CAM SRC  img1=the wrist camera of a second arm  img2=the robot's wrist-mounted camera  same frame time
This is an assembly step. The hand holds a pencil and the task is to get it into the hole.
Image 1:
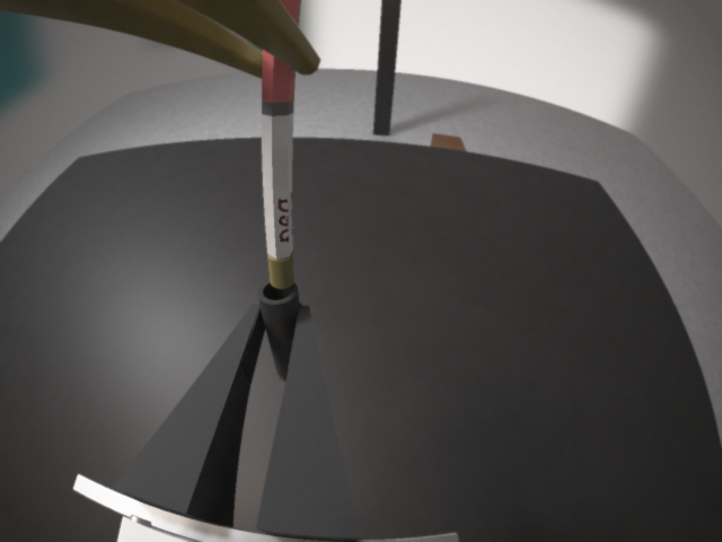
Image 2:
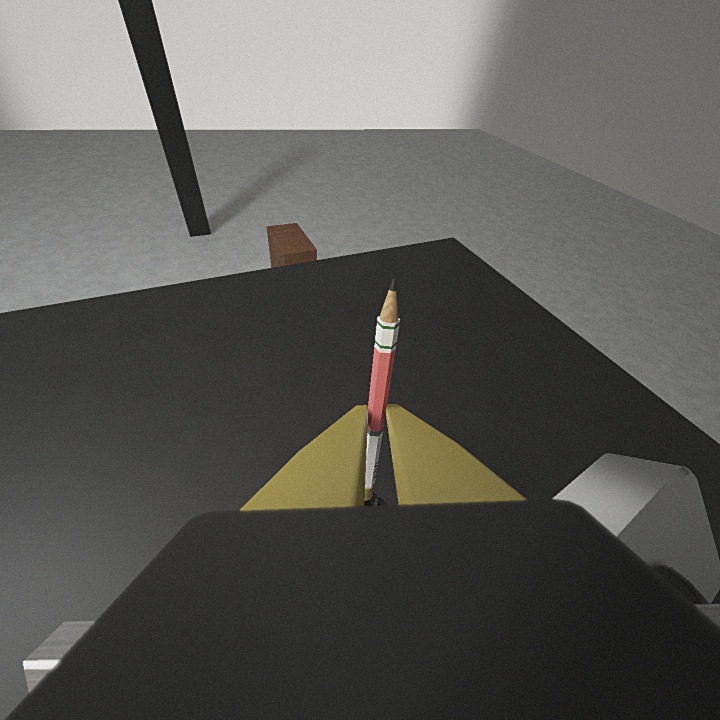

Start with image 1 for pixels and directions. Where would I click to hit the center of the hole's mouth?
(277, 290)
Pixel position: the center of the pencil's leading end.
(282, 282)
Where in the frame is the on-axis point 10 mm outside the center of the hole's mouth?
(273, 266)
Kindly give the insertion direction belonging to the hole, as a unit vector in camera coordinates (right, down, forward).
[-0.03, 0.81, 0.58]
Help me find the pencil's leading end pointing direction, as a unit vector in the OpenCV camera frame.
[-0.11, 0.78, 0.62]
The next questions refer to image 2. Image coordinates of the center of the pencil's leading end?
(365, 494)
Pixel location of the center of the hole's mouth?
(366, 500)
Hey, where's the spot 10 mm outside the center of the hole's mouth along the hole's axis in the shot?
(365, 490)
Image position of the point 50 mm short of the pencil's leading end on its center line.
(372, 440)
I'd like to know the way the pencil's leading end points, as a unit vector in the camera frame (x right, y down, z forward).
[-0.07, 0.80, 0.60]
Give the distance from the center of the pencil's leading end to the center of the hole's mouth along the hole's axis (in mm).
1.4 mm
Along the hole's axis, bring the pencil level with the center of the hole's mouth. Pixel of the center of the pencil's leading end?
(365, 495)
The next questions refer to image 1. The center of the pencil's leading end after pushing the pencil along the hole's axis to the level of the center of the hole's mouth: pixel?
(282, 285)
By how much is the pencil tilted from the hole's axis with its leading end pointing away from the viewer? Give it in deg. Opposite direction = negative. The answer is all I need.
+4
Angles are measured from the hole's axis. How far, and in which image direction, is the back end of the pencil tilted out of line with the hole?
3° to the right
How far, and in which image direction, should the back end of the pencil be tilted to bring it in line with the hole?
3° to the left
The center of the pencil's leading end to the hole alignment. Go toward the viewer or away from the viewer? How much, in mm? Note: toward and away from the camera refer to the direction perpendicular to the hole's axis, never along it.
Toward, 1.9 mm
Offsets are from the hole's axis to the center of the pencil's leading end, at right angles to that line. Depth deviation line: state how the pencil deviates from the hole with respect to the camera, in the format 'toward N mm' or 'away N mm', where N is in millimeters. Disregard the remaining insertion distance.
away 1.9 mm
